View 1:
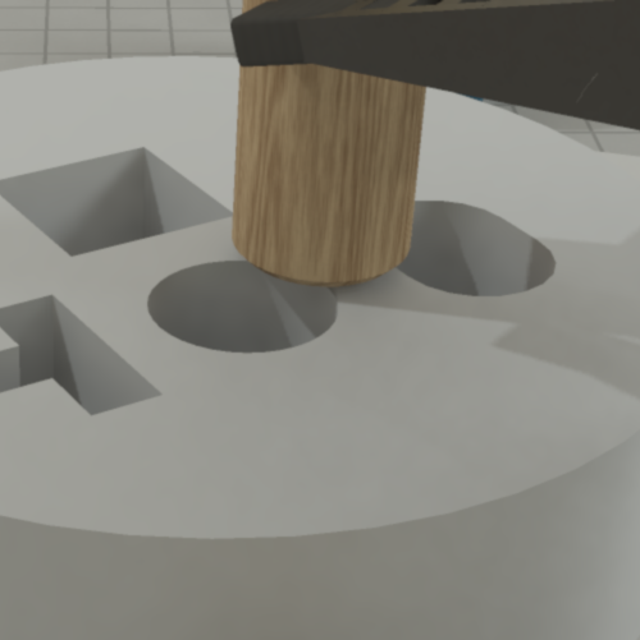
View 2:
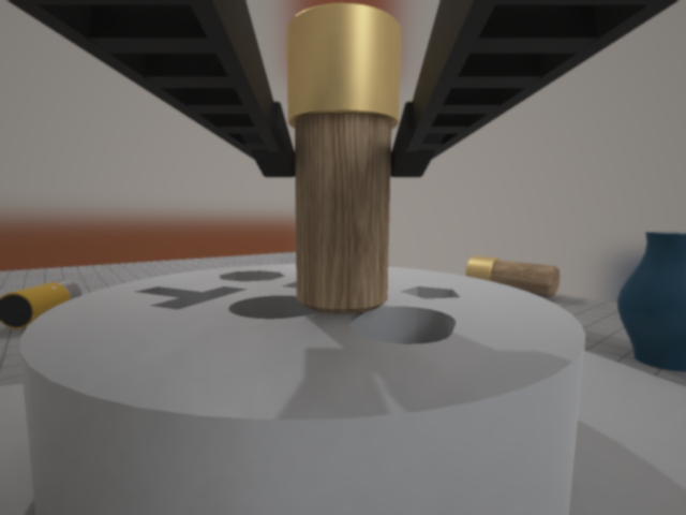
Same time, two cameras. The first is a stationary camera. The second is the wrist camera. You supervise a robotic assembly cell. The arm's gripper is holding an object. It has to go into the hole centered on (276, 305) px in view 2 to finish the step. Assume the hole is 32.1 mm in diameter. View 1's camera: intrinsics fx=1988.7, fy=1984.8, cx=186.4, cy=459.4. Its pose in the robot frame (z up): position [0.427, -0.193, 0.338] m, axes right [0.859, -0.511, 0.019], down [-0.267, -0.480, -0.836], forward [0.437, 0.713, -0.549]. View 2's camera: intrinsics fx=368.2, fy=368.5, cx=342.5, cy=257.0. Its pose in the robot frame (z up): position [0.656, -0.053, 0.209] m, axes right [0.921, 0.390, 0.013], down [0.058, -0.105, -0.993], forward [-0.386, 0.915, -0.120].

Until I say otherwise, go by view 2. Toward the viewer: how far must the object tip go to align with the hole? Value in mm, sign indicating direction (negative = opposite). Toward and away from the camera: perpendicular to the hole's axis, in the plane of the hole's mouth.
-2.7
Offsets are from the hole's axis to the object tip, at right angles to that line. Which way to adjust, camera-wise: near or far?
Far.
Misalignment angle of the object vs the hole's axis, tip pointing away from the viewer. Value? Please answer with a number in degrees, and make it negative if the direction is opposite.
+1
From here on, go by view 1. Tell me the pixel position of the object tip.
(319, 249)
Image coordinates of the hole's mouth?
(242, 304)
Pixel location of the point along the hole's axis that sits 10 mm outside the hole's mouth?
(244, 251)
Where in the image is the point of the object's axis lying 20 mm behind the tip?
(327, 144)
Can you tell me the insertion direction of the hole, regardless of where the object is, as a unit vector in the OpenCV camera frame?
[-0.02, 0.84, 0.55]
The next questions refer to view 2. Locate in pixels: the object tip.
(342, 302)
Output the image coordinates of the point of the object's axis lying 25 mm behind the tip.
(342, 229)
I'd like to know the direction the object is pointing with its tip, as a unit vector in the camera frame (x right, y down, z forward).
[-0.01, 0.99, 0.13]
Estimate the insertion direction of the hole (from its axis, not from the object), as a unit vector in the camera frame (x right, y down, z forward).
[-0.01, 0.99, 0.12]
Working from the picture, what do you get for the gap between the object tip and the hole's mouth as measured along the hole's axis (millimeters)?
1.6 mm
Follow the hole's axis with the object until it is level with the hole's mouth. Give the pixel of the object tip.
(341, 307)
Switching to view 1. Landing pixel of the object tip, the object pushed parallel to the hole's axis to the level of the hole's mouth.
(319, 257)
